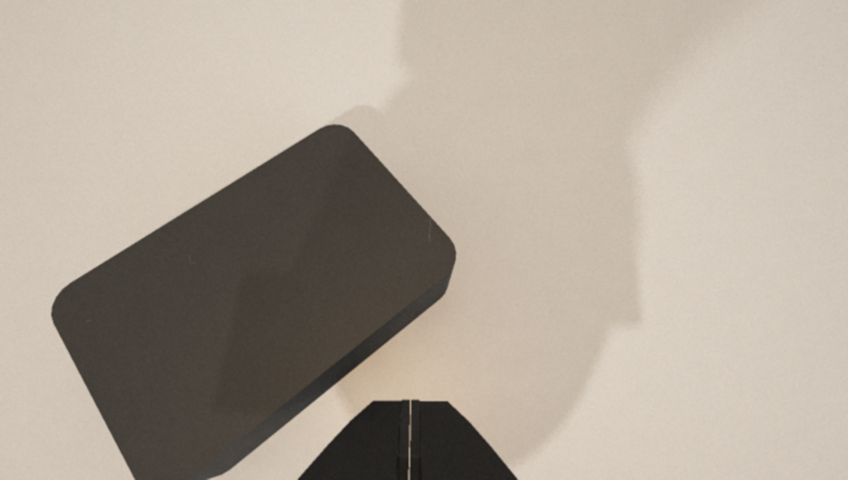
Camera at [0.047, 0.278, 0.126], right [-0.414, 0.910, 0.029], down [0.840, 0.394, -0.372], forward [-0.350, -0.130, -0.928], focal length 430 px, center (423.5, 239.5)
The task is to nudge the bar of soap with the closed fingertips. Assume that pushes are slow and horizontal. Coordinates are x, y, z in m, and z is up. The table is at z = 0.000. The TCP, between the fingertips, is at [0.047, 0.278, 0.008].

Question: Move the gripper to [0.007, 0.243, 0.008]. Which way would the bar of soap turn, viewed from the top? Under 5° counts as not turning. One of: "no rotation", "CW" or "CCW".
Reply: CCW

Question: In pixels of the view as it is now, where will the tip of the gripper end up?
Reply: [361, 228]

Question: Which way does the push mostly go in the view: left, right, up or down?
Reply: up

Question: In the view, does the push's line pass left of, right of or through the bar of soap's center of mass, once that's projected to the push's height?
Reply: Right of it

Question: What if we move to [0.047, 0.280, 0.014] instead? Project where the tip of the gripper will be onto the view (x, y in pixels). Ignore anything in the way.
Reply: [417, 413]
